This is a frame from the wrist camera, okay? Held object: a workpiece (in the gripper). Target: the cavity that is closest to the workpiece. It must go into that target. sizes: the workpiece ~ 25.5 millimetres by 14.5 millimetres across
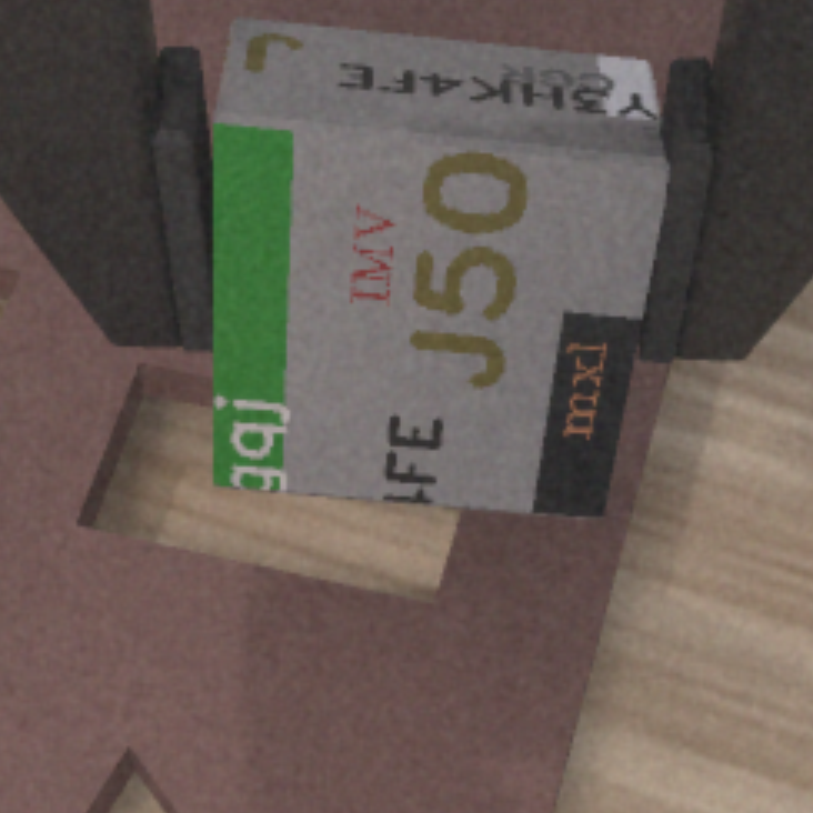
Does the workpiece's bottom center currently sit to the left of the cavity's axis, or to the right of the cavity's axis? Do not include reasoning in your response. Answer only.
right

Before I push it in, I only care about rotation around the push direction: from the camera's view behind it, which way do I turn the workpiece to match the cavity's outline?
Clockwise

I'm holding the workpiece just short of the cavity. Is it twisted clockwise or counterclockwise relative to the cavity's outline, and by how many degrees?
Counterclockwise, 13 degrees.

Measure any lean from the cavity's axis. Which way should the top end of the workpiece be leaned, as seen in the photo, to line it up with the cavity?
Left

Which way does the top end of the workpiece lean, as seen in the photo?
Right
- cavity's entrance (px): [282, 479]

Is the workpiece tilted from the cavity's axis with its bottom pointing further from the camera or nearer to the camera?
nearer

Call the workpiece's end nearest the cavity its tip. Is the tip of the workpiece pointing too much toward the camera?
Yes

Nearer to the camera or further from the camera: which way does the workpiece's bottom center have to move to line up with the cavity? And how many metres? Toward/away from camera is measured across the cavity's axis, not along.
further, 0.0042 m

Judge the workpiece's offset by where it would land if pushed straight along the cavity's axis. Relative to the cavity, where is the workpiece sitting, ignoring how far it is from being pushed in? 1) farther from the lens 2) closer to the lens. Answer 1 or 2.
2
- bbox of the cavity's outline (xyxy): [75, 362, 483, 603]
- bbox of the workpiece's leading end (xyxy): [212, 377, 602, 524]
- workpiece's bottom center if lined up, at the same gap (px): [276, 401]
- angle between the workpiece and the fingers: 20 degrees
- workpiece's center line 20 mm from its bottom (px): [440, 124]

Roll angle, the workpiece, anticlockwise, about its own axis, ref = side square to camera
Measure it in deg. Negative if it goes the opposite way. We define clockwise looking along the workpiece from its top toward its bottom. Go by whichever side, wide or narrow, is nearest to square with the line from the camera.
3
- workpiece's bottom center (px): [409, 448]
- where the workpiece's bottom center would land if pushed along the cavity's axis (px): [408, 524]
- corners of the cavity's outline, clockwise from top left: [139, 362], [483, 435], [433, 603], [75, 525]
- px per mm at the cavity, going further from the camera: 11.1
